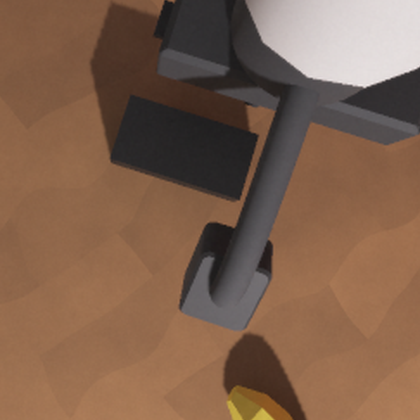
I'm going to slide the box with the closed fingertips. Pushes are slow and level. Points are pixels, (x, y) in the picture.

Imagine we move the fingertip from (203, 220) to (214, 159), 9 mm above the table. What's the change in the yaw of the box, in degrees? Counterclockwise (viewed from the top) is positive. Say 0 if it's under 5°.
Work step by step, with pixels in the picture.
In the picture, it goes mostly up.
The center of mass is at (183, 149).
The push's line passes right of the center of mass.
Pushing up, right of the center of mass, turns it counterclockwise.
Answer: 29
